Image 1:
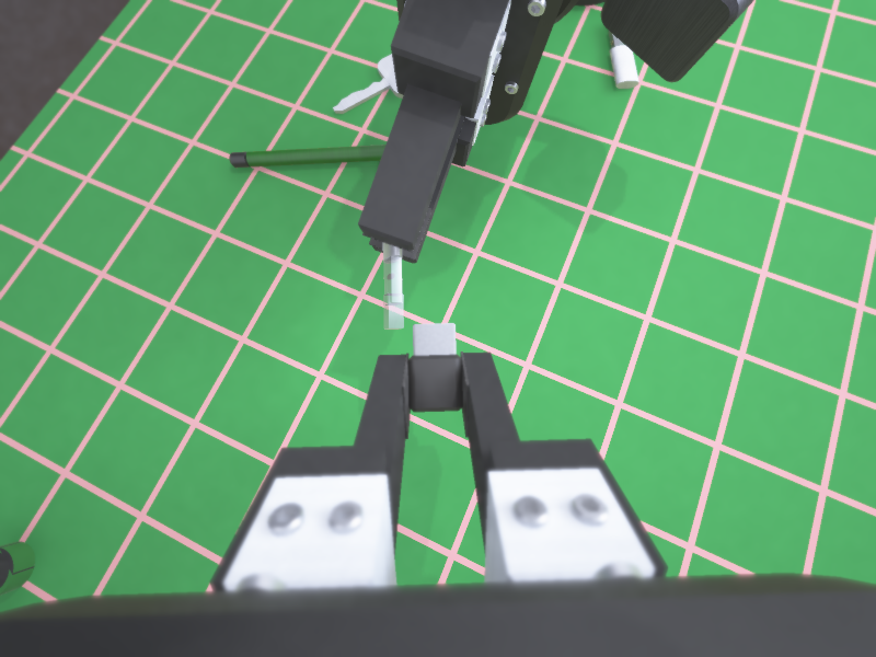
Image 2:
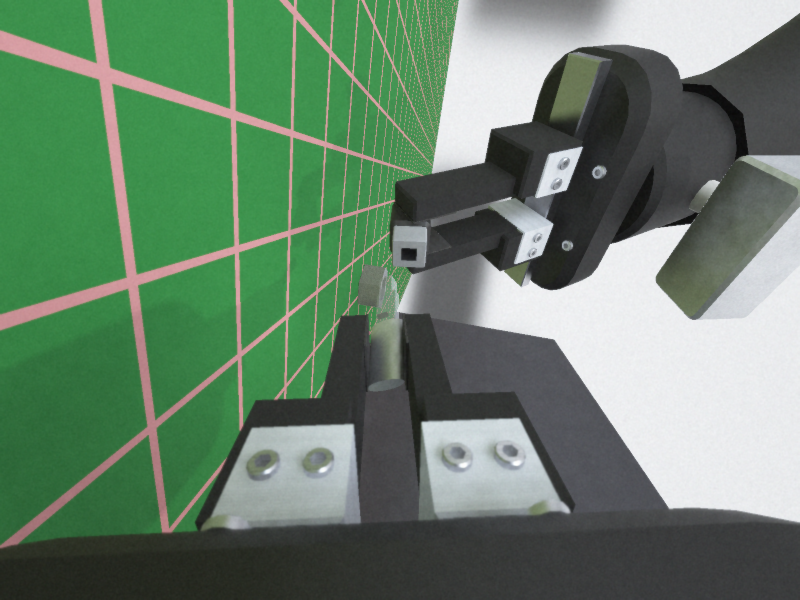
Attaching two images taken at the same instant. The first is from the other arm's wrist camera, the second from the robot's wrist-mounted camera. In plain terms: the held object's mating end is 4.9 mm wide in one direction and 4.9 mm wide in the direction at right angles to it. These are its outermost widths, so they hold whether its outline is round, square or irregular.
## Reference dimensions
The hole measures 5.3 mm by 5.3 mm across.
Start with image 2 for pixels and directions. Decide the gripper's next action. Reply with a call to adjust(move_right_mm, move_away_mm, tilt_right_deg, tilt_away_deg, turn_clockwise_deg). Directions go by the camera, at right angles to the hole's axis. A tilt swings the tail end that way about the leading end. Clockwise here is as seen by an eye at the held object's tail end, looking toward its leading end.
adjust(6.6, -12.9, -3, 0, 25)
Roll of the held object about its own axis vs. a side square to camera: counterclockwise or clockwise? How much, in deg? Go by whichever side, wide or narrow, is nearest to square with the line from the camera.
counterclockwise, 26.8°
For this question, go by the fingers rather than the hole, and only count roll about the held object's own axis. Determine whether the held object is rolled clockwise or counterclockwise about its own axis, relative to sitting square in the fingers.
counterclockwise
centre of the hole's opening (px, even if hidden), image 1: (434, 325)
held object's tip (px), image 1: (393, 328)
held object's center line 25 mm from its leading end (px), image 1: (392, 249)
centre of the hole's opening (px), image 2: (408, 254)
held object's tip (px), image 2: (388, 281)
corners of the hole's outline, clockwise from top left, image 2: (401, 248), (416, 248), (416, 260), (401, 260)
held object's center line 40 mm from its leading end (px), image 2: (385, 371)
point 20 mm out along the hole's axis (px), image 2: (407, 293)
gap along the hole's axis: 0 mm
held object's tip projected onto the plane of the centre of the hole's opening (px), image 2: (388, 280)
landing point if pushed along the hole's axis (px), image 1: (393, 329)
